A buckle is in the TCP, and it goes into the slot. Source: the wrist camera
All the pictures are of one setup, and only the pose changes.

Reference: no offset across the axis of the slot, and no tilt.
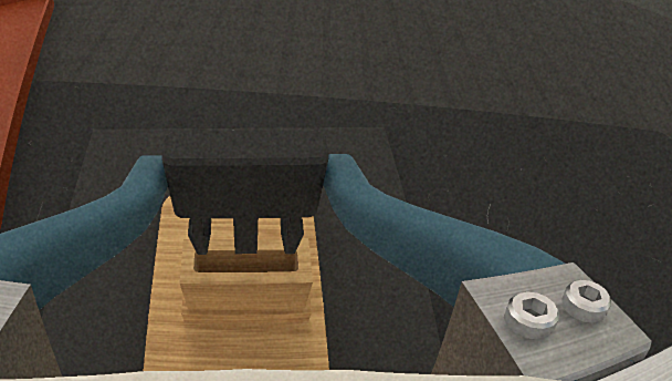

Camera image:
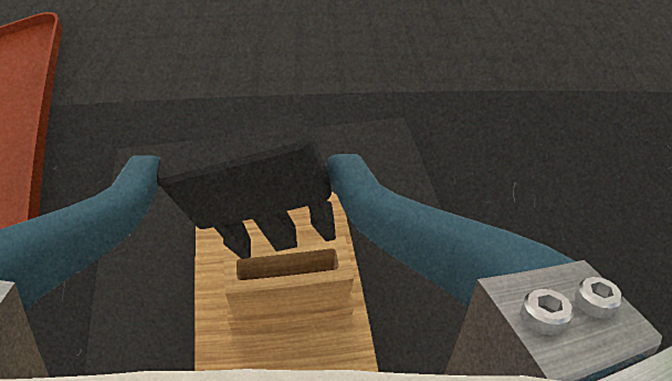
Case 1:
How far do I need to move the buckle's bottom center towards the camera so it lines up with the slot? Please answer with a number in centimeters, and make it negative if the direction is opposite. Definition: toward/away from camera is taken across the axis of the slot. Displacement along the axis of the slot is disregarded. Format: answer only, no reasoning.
0.00
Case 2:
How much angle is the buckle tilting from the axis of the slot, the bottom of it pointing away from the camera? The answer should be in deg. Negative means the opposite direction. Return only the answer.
0
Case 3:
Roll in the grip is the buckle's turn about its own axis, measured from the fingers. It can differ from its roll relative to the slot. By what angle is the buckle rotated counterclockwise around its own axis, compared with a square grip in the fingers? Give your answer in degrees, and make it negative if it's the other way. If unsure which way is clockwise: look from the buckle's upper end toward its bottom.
0
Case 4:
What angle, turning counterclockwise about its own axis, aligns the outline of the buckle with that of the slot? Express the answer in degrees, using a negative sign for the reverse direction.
3
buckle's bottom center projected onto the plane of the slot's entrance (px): (287, 264)

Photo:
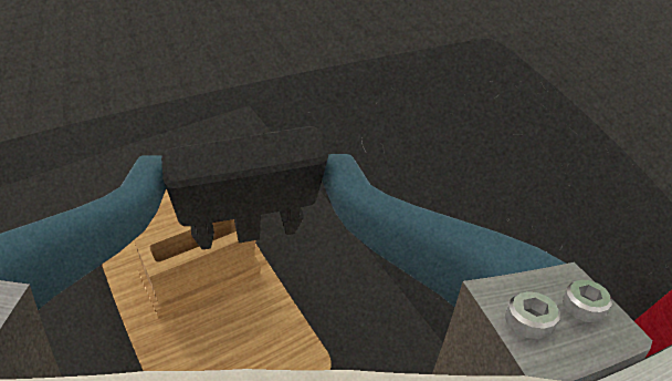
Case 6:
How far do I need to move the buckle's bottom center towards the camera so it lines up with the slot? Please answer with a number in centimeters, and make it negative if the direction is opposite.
-1.16
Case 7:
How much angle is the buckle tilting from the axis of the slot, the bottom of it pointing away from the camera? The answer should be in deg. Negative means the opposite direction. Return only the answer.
11
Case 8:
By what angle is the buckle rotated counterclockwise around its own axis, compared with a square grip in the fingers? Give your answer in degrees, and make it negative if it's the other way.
10
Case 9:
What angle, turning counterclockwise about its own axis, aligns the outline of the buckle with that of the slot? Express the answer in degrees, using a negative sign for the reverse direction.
17
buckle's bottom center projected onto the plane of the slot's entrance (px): (245, 266)

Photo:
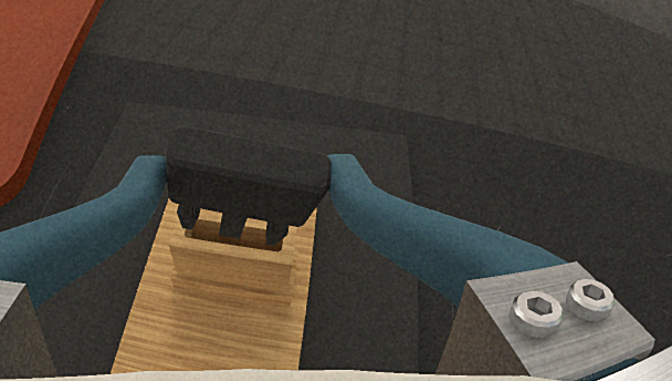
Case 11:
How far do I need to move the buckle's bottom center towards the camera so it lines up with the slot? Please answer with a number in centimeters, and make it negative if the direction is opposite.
-0.44
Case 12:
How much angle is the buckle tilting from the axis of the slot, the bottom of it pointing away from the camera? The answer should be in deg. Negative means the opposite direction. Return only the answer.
12
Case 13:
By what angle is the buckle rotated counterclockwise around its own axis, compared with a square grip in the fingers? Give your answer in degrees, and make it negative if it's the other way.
-9
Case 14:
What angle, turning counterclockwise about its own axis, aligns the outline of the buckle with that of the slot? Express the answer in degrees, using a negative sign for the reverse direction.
-2
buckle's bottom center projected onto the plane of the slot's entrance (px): (231, 247)

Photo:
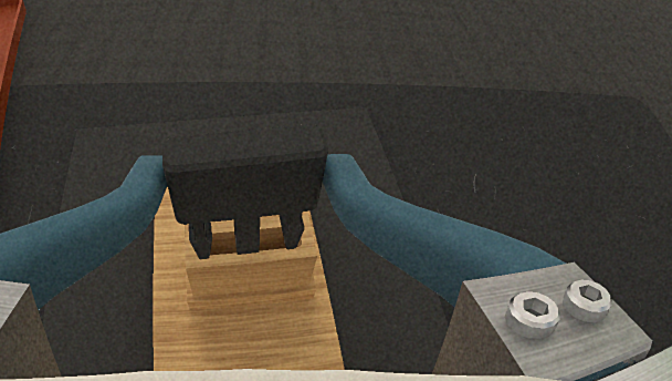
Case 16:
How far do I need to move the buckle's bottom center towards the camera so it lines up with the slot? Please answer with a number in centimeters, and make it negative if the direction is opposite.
-0.53
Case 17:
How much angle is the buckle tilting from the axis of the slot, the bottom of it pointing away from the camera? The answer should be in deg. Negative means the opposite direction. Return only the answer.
0
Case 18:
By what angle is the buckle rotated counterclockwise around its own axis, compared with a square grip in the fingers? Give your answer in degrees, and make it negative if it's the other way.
7
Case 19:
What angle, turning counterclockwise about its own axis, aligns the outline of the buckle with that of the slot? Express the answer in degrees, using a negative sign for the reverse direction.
-1
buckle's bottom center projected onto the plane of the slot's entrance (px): (246, 256)
